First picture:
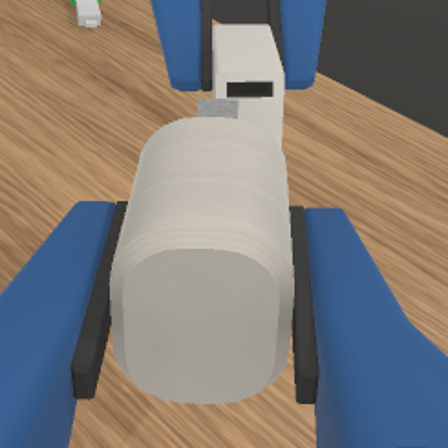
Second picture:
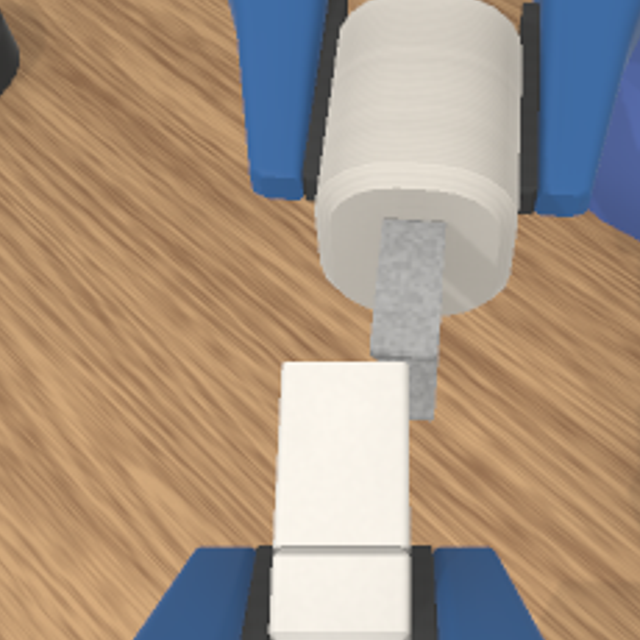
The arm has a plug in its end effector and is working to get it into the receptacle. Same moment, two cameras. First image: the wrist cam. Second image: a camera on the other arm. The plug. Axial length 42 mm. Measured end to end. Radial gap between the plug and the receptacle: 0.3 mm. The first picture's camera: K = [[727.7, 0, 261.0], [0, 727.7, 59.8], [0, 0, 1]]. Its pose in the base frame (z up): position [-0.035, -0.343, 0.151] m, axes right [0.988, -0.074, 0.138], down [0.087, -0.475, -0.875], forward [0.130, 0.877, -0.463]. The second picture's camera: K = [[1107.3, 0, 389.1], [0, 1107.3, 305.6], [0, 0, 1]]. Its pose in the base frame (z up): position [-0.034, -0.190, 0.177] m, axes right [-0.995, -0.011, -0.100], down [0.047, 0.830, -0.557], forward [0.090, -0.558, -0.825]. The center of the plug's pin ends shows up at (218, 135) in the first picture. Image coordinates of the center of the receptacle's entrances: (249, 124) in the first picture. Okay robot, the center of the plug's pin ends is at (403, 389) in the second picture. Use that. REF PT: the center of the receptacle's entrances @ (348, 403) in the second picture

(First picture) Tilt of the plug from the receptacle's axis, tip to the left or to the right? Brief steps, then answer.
Tip at (218, 135)
30 mm back along its center line: (207, 259)
If it were straight, that would be at (226, 246)
The difference has a component of 20.6 px to the left
At about 7.89 px/mm, that's 20.6 / 7.89 = 2.6 mm
Its back end leans asin(2.6 / 30) = 5° that way, so its tip points to the right
Final answer: right
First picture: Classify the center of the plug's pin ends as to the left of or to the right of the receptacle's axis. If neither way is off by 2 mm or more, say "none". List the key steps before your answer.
Tip at (218, 135), receptacle at (249, 124)
Gap along the axis ≈ 1.9 mm
Pushed straight in, it lands at (217, 130)
Its miss has a component of 32.1 px to the left
Scale that way ≈ 5.99 px/mm
Offset = 32.1 / 5.99 = 5.4 mm
Final answer: left
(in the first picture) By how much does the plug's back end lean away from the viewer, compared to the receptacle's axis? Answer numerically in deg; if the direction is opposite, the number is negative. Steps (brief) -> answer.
Tip at (218, 135)
30 mm back along its center line: (207, 259)
If it were straight, that would be at (226, 246)
The difference has a component of 10.8 px away from the viewer
At about 6.51 px/mm, that's 10.8 / 6.51 = 1.7 mm
Its back end leans asin(1.7 / 30) = 3° that way, so its tip points toward the viewer
Final answer: 3
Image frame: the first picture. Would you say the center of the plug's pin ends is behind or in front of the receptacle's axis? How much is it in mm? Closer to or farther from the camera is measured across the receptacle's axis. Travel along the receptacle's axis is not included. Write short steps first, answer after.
The first picture: tip at (218, 135), receptacle at (249, 124)
The second picture: tip at (403, 389), receptacle at (348, 403)
Let g be the gap along the axis, d the offset away from the first picture's camera, and s the offset to the right in the first picture
s ≈ -5.4 mm
In the first picture it looks 1.0 mm out along the axis: 0.46 g + 0.89 d + 0.04 s = 1.0
In the second picture it looks 1.4 mm out along the axis: 0.92 g - 0.38 d + 0.03 s = 1.4
Solving: g = 1.9 mm, d = 0.4 mm
Final answer: 0.4 mm behind
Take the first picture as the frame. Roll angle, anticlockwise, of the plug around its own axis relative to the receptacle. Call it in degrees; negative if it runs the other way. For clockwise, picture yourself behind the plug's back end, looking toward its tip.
-1
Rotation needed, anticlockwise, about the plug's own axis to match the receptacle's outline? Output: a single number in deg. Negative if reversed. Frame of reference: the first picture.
1
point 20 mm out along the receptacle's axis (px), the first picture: (259, 188)
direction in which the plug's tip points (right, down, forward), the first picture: [-0.01, -0.43, 0.90]
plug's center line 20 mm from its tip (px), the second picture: (417, 222)
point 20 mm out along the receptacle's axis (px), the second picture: (351, 225)
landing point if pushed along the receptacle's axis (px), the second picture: (403, 407)
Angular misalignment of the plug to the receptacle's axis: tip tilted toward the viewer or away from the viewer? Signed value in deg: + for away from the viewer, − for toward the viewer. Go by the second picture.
-4
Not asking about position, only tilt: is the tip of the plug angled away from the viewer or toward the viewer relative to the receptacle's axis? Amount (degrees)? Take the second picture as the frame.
4° toward
